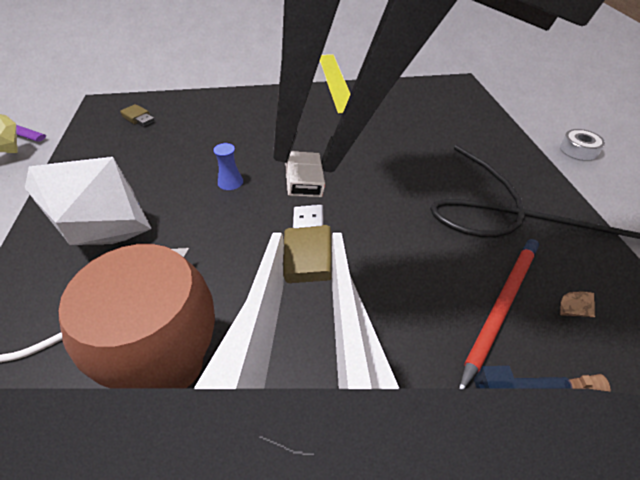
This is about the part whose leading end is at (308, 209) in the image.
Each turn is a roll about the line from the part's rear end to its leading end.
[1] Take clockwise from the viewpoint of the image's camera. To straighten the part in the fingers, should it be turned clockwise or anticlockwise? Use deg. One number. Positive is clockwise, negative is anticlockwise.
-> 8.2
